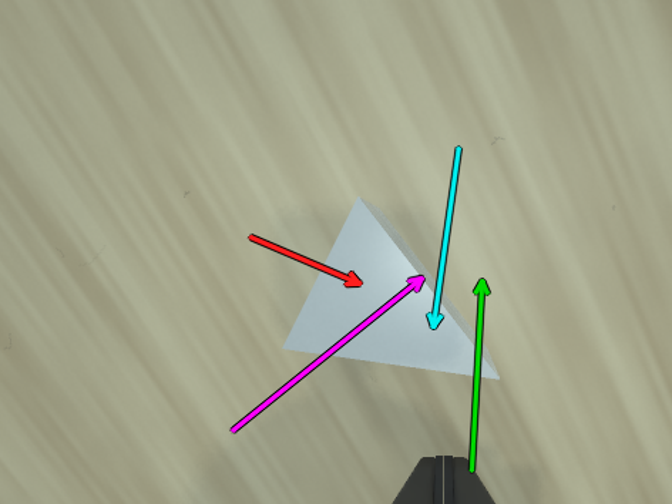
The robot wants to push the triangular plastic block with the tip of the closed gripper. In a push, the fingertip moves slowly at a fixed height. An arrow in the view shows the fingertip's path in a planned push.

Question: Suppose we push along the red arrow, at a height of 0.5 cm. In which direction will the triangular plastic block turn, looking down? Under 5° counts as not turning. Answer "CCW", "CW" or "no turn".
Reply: no turn
